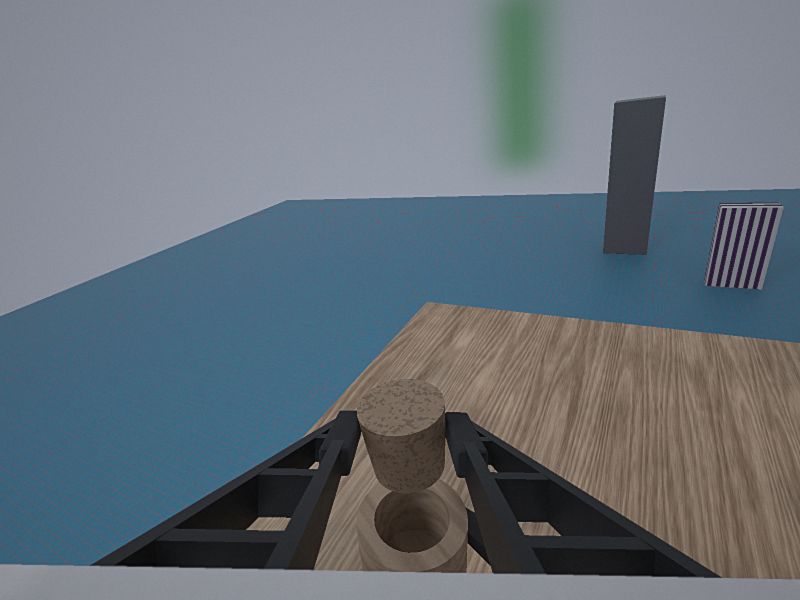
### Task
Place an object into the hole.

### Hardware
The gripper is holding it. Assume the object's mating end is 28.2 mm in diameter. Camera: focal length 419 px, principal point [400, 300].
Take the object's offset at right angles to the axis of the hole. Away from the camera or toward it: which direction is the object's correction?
Toward the camera.
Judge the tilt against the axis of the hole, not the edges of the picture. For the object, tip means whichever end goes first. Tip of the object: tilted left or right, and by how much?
Right by 4°
